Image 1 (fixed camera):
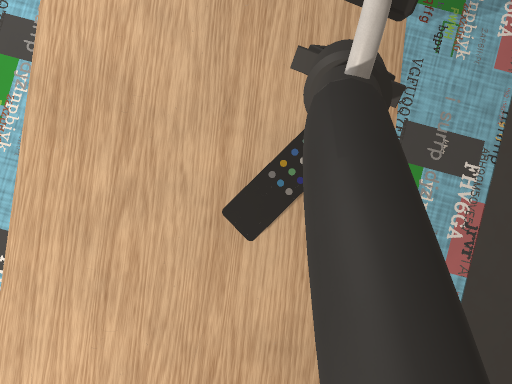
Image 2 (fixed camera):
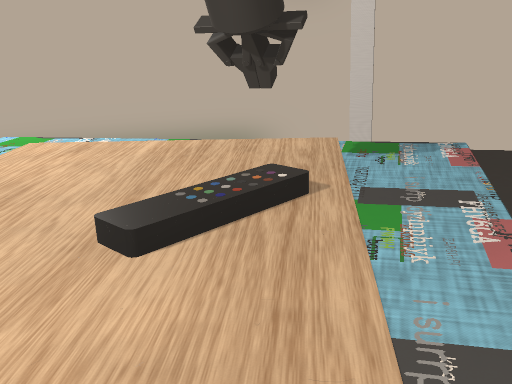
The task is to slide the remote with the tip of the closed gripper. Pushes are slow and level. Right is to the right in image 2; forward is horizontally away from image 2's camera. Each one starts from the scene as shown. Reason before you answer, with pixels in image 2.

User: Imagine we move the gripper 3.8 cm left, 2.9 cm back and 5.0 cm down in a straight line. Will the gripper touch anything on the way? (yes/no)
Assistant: Path of the gripper's tip: [263, 81] to [219, 149]
Height above the table: 8.5 cm to 3.5 cm
Nothing is in the way.
Answer: no

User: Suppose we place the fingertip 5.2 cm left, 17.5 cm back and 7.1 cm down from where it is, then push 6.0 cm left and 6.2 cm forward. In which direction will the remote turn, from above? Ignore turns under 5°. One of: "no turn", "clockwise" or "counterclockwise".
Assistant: Center of mass: [214, 202]
Path: [178, 246] to [101, 212]
Looking along the push, its line passes 7.1 cm left of the center of mass.
Pushing on the left turns it clockwise.
Answer: clockwise

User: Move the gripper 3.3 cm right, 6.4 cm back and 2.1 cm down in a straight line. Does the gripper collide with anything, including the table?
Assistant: Path of the gripper's tip: [263, 81] to [310, 118]
Height above the table: 8.5 cm to 6.3 cm
Nothing is in the way.
Answer: No.

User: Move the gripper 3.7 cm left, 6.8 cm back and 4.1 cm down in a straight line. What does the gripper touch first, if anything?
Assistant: Path of the gripper's tip: [263, 81] to [215, 150]
Height above the table: 8.5 cm to 4.3 cm
Nothing is in the way.
Answer: Nothing
